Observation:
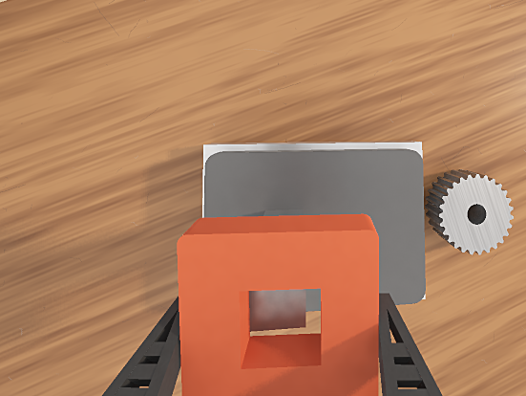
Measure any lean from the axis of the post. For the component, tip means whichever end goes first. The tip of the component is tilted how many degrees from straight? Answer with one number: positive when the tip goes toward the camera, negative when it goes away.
+6°
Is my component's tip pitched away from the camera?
No.
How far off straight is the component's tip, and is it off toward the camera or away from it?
6°, toward the camera
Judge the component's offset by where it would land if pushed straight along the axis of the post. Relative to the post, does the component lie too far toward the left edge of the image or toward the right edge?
It lies too far toward the right edge.
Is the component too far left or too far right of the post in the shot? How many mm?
Right, 3.1 mm
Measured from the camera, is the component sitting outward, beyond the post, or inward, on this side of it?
Inward
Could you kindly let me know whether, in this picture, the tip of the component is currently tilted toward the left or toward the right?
The tip is tilted toward the right.
